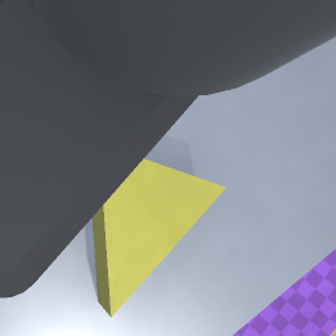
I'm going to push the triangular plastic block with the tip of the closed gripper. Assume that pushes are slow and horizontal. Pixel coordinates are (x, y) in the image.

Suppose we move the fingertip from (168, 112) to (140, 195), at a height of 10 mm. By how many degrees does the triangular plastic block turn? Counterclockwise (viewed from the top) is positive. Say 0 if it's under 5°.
0
